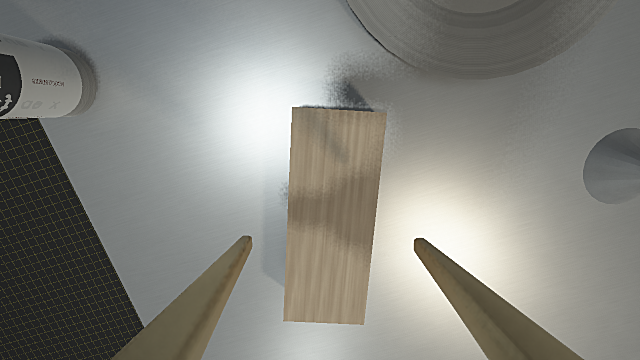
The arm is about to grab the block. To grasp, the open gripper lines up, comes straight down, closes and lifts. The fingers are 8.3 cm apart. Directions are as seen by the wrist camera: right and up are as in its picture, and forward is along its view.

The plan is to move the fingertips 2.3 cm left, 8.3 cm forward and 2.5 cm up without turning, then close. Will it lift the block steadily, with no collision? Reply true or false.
false

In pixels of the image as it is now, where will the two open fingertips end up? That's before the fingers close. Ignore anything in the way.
(246, 188) and (352, 189)

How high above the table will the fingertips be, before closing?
2.0 cm

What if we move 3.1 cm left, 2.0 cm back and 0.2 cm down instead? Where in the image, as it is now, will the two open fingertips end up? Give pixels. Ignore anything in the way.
(172, 255) and (358, 258)

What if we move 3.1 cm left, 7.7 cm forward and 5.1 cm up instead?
(233, 154) and (341, 156)

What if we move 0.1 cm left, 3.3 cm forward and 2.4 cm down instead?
(262, 271) and (395, 272)

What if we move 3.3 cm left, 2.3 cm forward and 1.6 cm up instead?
(203, 207) and (345, 209)

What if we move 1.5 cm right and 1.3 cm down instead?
(281, 268) and (442, 270)

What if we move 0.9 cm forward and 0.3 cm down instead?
(256, 243) and (408, 245)

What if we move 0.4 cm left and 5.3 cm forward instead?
(263, 226) and (384, 228)

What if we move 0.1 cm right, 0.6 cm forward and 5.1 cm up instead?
(257, 143) and (413, 146)
